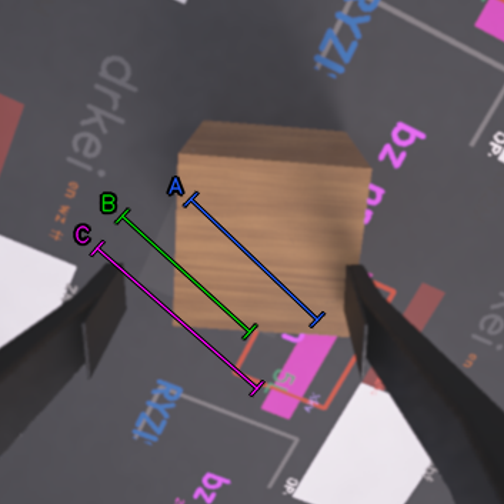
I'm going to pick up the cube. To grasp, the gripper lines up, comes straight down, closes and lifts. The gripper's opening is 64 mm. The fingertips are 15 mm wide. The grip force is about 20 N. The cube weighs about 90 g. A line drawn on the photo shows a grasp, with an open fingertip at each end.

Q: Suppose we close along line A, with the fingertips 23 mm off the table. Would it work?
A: No
